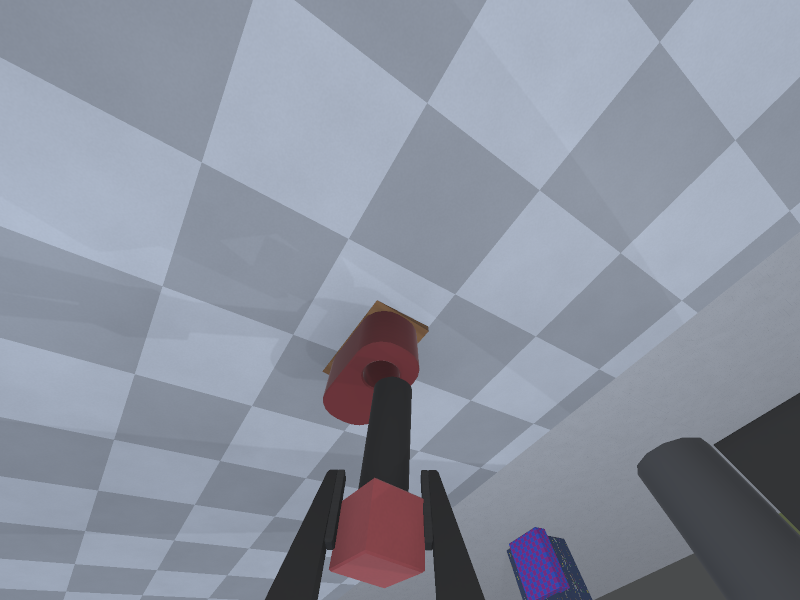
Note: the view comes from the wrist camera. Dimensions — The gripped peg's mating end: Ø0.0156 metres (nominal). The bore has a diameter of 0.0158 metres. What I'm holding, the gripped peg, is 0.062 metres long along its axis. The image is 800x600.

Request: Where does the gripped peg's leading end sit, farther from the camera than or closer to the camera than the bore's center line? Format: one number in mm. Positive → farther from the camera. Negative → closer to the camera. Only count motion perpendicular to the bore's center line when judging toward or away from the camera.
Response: 0.5

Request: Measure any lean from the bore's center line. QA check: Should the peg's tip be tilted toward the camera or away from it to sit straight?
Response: The tip should be tilted 6° away from the camera.

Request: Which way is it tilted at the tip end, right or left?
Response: right

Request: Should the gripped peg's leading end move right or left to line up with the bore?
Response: left

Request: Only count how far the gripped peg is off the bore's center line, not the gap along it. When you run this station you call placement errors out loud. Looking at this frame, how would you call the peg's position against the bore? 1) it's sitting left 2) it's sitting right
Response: 2
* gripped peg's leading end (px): [393, 386]
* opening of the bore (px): [381, 376]
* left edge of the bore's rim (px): [362, 375]
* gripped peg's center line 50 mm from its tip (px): [380, 521]
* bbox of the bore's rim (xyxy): [362, 361, 399, 390]
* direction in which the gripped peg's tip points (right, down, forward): [0.06, -0.56, 0.83]
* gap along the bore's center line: 5.2 mm
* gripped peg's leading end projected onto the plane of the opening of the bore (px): [393, 377]
